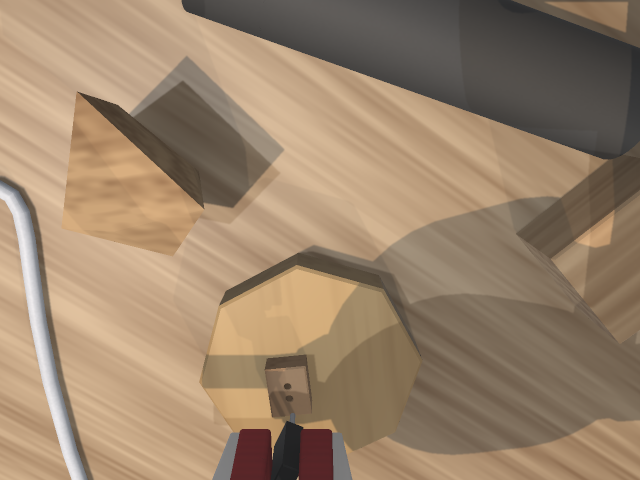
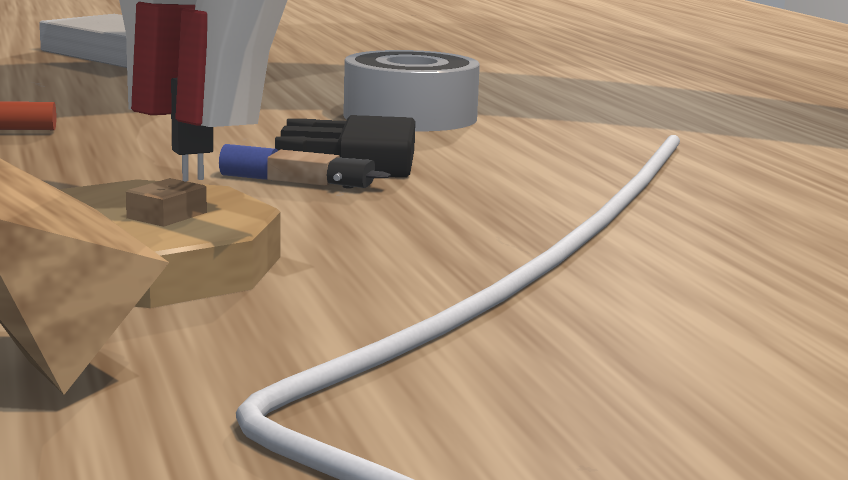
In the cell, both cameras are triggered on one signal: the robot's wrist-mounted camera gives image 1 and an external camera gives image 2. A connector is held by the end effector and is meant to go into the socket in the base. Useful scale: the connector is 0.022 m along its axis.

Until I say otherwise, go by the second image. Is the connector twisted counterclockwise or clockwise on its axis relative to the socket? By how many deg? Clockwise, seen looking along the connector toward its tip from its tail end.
Clockwise, 30°
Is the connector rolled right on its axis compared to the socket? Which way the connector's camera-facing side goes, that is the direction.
No
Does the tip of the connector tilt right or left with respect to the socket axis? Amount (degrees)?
0°
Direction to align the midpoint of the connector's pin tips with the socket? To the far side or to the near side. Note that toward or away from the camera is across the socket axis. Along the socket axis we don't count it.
Near side
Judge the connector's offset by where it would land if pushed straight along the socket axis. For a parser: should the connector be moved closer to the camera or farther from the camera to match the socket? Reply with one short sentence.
It should be moved closer to the camera.
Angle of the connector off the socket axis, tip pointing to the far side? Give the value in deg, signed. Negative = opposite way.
0
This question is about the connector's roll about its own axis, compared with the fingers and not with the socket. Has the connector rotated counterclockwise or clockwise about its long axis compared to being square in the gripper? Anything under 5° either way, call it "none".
Clockwise
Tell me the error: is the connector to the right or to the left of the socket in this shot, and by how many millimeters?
To the right, 5.7 millimeters
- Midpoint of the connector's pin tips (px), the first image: [290, 420]
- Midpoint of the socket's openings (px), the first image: [288, 392]
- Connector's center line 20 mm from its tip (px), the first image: [285, 474]
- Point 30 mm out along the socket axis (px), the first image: [279, 474]
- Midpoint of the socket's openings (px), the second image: [166, 187]
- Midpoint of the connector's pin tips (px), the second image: [193, 179]
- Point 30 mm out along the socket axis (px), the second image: [163, 48]
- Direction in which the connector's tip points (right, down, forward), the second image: [-0.03, 0.96, 0.29]
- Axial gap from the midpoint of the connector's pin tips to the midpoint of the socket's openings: 0.1 mm
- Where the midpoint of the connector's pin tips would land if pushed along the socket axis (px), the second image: [193, 180]
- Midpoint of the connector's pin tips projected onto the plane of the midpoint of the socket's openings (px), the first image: [290, 420]
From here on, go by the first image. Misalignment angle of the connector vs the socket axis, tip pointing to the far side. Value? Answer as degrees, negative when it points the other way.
0
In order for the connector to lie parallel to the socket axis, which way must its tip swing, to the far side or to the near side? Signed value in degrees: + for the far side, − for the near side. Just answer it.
0
